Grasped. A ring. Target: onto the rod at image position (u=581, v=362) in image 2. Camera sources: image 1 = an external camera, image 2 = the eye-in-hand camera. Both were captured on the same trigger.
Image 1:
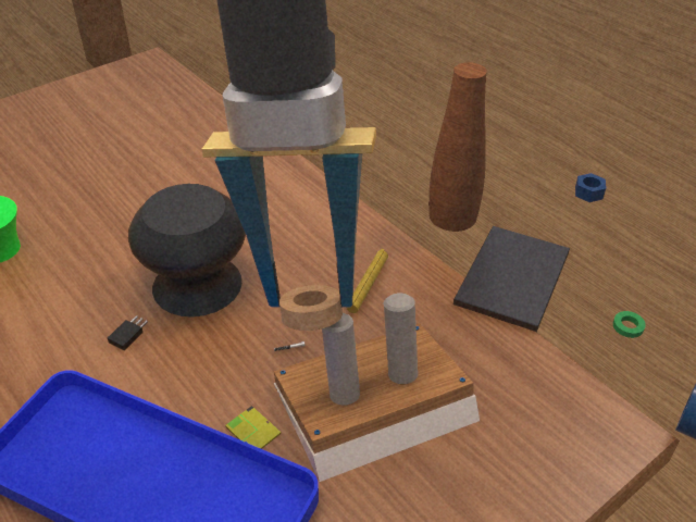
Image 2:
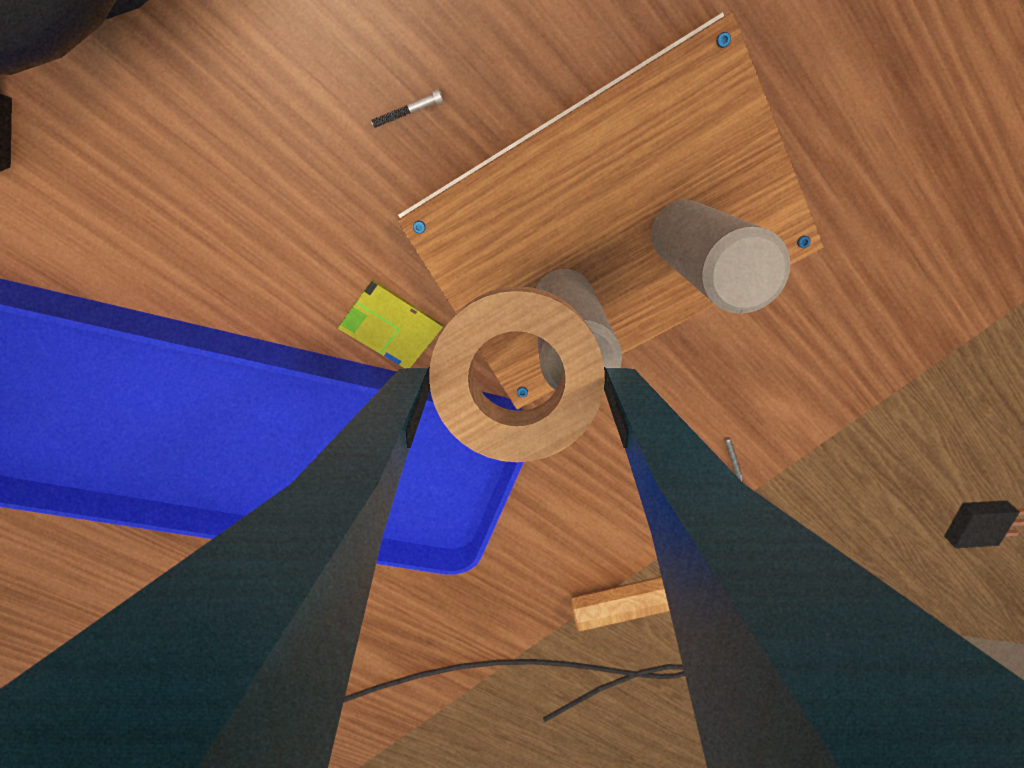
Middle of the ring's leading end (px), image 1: (312,316)
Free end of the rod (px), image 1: (336,320)
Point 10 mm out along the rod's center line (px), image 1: (335,307)
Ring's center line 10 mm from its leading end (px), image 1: (310,302)
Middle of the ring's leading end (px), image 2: (518,367)
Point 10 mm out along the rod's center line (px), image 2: (585,377)
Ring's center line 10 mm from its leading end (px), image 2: (517,376)
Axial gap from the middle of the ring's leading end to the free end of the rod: 0.30 cm
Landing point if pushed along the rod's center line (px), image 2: (518,363)
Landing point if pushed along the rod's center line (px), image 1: (312,320)

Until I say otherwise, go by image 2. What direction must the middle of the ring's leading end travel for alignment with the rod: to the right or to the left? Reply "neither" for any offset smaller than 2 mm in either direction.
Right

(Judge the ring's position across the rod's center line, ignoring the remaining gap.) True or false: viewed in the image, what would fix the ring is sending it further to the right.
True

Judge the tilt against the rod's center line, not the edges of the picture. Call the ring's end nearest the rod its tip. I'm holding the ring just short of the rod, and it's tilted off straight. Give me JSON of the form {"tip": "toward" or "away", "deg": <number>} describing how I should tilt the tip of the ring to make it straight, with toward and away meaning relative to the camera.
{"tip": "toward", "deg": 9}

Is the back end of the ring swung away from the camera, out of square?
No
